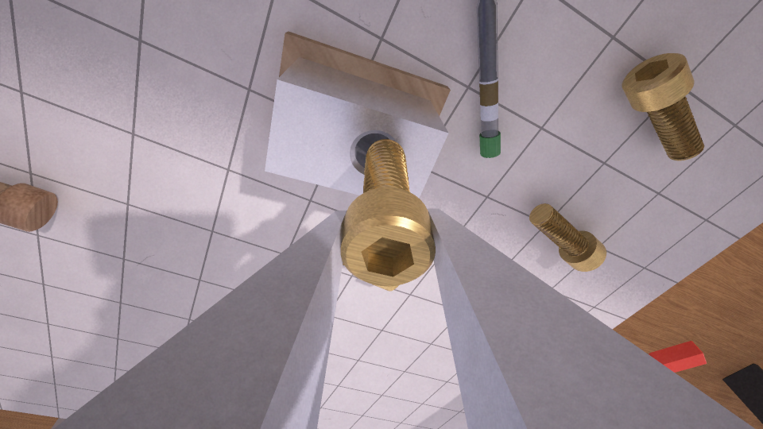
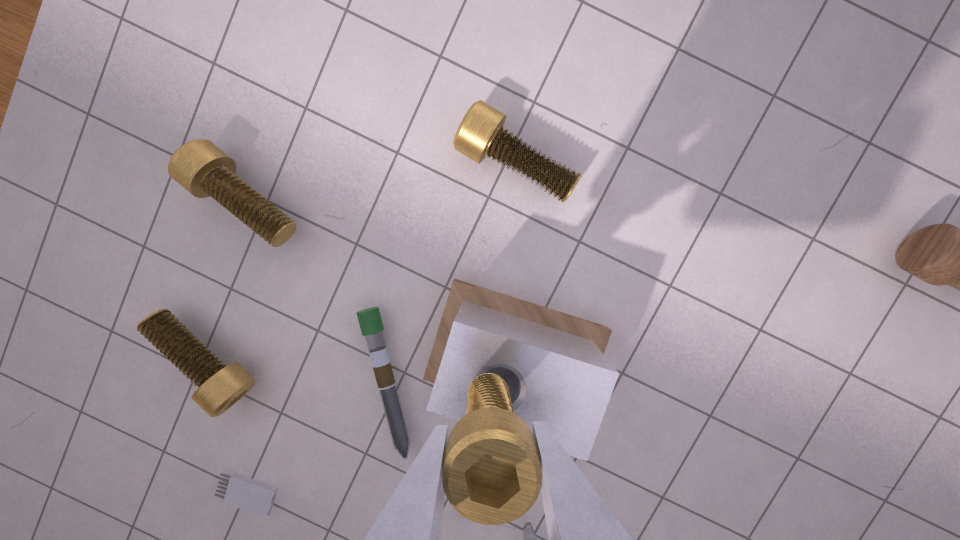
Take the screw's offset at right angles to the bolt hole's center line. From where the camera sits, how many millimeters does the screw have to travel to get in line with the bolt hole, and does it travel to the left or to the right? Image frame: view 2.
4.3 mm, to the right

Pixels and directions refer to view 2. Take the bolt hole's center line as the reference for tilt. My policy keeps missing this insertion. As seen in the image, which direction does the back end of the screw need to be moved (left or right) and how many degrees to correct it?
Left, 2 degrees

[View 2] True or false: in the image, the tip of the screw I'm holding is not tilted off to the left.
False
